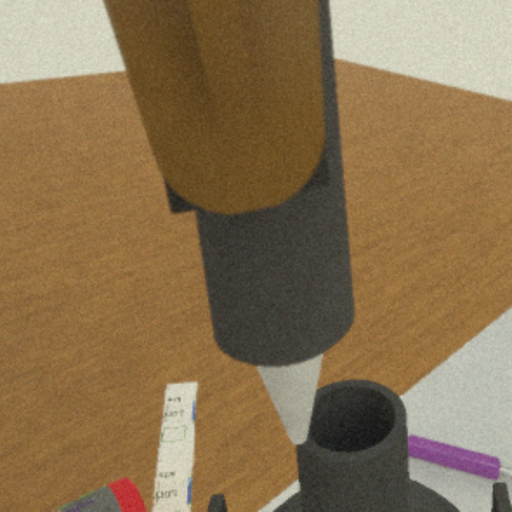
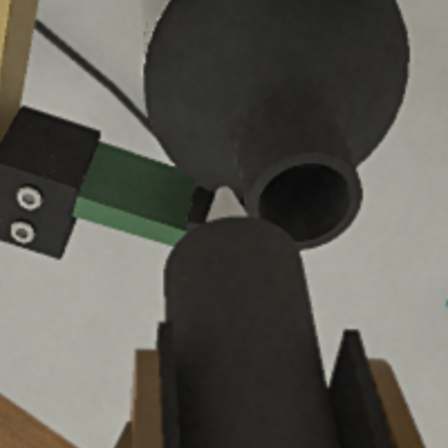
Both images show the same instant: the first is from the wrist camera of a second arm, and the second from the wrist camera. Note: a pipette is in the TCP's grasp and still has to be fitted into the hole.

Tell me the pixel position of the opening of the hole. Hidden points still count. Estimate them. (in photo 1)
[350, 417]
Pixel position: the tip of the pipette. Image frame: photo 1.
[298, 437]
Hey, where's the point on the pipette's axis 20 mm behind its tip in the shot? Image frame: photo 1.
[283, 300]
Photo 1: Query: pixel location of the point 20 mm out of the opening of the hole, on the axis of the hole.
[343, 302]
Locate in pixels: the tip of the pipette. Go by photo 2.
[224, 193]
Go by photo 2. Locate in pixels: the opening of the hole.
[304, 204]
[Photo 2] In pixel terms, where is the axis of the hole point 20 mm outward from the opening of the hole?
[325, 291]
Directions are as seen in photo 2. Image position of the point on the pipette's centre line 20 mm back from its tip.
[234, 287]
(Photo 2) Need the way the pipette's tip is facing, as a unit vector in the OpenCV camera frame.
[0.00, -0.74, 0.67]
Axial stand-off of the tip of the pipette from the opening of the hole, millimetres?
10.6 mm
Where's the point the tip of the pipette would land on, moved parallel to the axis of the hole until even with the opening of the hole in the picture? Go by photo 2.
[218, 150]
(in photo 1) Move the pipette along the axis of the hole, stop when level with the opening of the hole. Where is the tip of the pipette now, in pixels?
[304, 505]
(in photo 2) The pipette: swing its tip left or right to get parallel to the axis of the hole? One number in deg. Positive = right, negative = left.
-1
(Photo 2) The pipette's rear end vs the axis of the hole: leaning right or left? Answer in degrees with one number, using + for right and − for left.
-1
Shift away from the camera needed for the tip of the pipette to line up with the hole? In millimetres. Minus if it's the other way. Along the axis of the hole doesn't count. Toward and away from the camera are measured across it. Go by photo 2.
12.6
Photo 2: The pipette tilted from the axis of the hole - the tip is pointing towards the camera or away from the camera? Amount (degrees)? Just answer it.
2 deg away
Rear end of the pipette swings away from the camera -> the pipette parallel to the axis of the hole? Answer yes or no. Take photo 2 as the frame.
Yes
